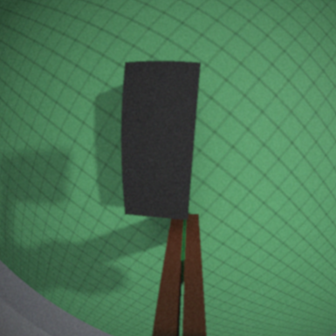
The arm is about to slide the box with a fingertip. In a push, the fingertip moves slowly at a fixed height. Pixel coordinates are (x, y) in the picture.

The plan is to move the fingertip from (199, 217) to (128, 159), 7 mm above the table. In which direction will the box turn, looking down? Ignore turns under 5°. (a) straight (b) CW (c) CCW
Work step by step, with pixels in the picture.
In the picture, it goes mostly left.
The center of mass is at (162, 138).
The push's line passes below the center of mass.
Pushing left, below the center of mass, turns it clockwise.
Answer: b
